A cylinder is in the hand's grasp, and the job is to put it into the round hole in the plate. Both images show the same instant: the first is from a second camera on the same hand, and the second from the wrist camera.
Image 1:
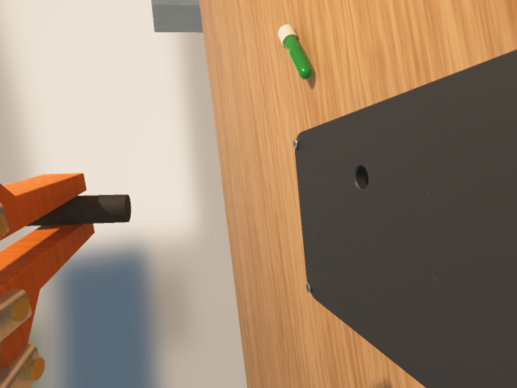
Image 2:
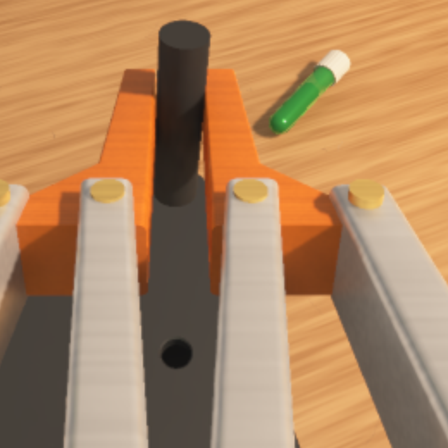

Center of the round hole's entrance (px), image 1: (361, 177)
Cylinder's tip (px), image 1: (128, 208)
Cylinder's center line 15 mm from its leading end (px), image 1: (74, 210)
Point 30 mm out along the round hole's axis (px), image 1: (285, 186)
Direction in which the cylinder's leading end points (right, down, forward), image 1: [0.99, -0.03, 0.15]
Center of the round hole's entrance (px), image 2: (176, 352)
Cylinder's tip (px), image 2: (174, 190)
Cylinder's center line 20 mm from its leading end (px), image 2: (179, 111)
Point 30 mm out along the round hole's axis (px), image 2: (175, 300)
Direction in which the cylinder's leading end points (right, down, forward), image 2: [-0.05, 0.76, 0.64]
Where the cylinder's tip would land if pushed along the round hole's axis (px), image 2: (176, 369)
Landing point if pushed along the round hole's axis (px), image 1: (368, 180)
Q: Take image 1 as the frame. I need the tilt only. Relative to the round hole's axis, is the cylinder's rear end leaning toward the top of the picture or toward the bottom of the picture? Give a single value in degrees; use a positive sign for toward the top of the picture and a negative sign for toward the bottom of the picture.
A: 5
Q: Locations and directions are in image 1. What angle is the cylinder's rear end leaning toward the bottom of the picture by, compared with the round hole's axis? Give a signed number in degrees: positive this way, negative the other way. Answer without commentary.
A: -5
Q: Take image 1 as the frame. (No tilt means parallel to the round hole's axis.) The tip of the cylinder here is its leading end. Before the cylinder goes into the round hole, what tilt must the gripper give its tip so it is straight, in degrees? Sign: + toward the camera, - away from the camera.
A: -6°
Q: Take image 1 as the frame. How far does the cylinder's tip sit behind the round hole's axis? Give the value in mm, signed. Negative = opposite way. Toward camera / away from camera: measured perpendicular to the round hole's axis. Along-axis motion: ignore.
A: -4.7
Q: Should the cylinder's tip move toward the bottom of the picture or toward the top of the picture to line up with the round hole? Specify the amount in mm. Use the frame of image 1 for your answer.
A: Up, 1.4 mm
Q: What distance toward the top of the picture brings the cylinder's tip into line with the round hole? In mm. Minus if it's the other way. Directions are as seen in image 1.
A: 1.4
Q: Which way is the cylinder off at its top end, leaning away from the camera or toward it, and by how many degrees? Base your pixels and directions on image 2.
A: Away from the camera, 7°
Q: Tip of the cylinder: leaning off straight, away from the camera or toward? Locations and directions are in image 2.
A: Toward
